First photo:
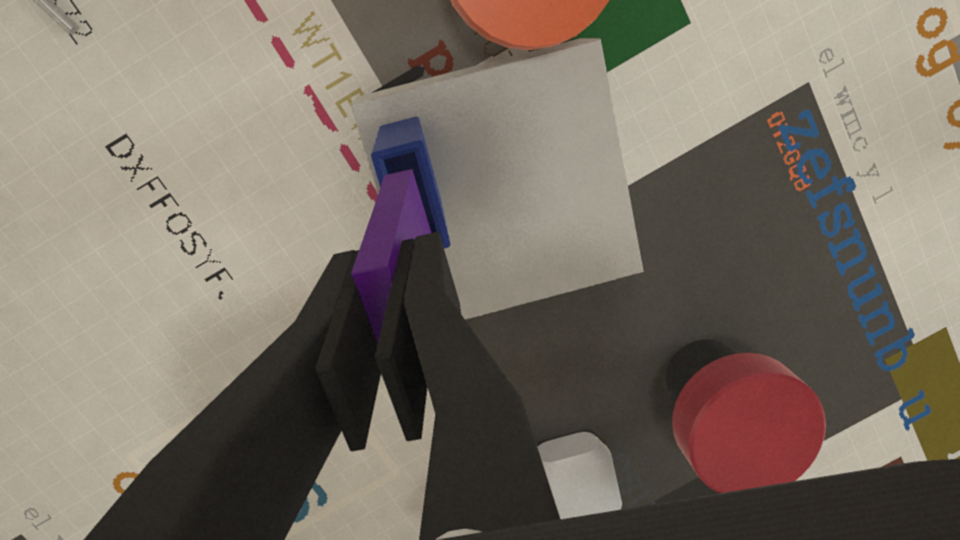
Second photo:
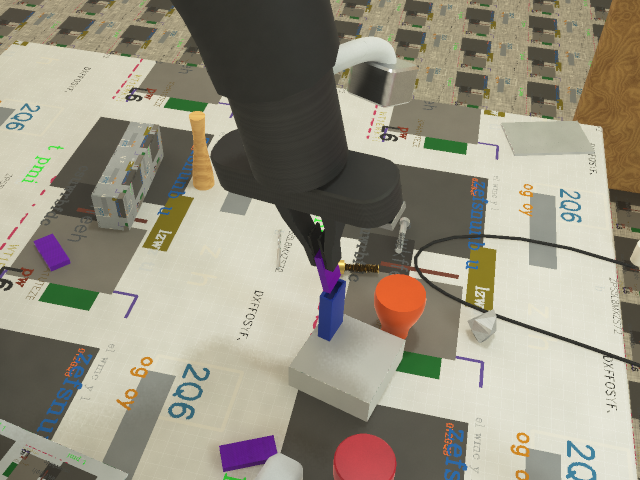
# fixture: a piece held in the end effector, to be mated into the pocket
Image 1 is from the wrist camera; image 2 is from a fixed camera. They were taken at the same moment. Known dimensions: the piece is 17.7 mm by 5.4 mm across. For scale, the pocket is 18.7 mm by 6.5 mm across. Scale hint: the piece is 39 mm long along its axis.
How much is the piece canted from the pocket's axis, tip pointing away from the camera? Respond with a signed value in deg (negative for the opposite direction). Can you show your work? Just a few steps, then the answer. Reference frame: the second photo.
Tip at (332,283)
10 mm back along its center line: (330,274)
If it were straight, that would be at (333,274)
The difference has a component of 0.9 px towards the camera
At about 1.03 px/mm, that's 0.9 / 1.03 = 0.9 mm
Its tail end leans asin(0.9 / 10) = 5° that way, so its tip points away from the camera
Answer: 5

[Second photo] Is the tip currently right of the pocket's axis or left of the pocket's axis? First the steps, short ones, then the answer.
Tip at (332,283), pocket at (333,288)
Gap along the axis ≈ 6.6 mm
Pushed straight in, it lands at (331,289)
Its miss has a component of 1.1 px left
Scale that way ≈ 1.37 px/mm
Offset = 1.1 / 1.37 = 0.8 mm
Answer: left

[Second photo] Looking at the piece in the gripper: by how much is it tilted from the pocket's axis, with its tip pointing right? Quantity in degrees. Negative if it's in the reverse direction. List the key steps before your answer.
Tip at (332,283)
10 mm back along its center line: (330,274)
If it were straight, that would be at (333,274)
The difference has a component of 2.8 px left
At about 1.4 px/mm, that's 2.8 / 1.4 = 2.0 mm
Its tail end leans asin(2.0 / 10) = 12° that way, so its tip points right
Answer: 12

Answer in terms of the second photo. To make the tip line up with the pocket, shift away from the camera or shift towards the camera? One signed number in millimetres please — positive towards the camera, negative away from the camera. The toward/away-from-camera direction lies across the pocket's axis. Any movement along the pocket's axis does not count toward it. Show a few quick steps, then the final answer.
The second photo: tip at (332,283), pocket at (333,288)
The first photo: tip at (411,213), pocket at (411,201)
Let g be the gap along the axis, d the offset away from the second photo's camera, and s the offset to the right in the second photo
s ≈ -0.8 mm
In the second photo it looks 3.8 mm out along the axis: 0.66 g + 0.75 d = 3.8
In the first photo it looks 2.4 mm out along the axis: 0.21 g - 0.77 d - 0.6 s = 2.4
Solving: g = 6.6 mm, d = -0.7 mm
Answer: -0.7
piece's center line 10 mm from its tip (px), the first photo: (406,236)
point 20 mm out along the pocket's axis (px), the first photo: (412,224)
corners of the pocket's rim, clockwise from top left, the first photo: (383,160), (414,152), (439,240), (408,248)
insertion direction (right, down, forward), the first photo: [-0.10, -0.30, 0.95]
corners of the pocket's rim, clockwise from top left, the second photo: (334,278), (342,282), (331,298), (323,295)
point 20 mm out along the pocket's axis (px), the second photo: (334,270)
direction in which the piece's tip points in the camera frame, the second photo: [0.17, 0.65, 0.74]
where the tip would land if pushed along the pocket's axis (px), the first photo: (411,206)
